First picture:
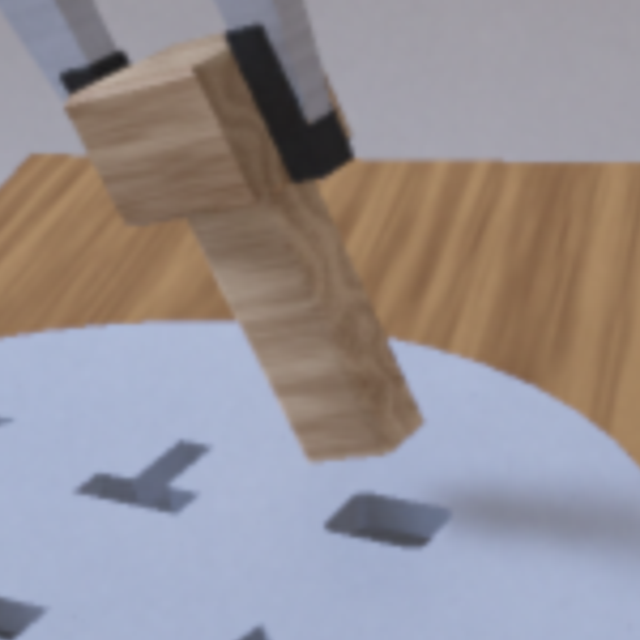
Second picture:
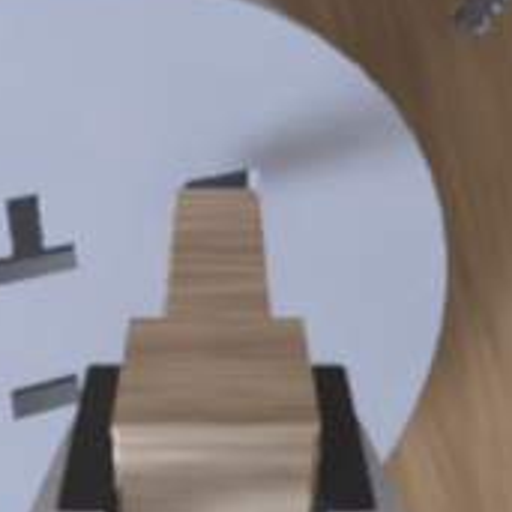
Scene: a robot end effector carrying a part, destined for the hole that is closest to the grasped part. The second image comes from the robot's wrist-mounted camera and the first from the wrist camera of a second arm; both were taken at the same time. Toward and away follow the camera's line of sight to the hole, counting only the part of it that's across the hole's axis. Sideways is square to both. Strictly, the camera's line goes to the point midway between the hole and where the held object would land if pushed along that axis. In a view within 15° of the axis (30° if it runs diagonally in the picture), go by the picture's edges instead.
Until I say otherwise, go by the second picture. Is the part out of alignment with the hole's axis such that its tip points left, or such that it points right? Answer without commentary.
right

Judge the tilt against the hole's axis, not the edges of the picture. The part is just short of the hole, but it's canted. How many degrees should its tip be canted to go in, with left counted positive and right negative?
+17°

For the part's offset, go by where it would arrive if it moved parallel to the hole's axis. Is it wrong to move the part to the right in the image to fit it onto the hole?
No

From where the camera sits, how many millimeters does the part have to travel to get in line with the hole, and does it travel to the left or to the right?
2.6 mm, to the right

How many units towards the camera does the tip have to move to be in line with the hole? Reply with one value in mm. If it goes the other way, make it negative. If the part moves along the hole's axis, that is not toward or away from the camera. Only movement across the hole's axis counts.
-6.3

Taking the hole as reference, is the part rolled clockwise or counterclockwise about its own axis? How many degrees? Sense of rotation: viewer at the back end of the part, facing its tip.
2 deg clockwise
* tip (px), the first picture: [366, 441]
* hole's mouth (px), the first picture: [388, 520]
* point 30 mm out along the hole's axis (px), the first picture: [363, 364]
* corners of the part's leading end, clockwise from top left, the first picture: [303, 464], [343, 427], [429, 418], [390, 455]
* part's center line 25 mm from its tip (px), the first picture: [302, 307]
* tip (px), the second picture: [216, 212]
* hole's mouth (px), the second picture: [221, 198]
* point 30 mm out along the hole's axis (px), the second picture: [269, 276]
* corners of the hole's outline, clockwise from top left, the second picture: [181, 182], [259, 167], [259, 214], [183, 230]
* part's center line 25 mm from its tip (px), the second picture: [216, 290]
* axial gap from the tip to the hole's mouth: 12.0 mm
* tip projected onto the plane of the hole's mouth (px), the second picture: [200, 185]
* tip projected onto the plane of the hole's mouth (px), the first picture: [376, 500]
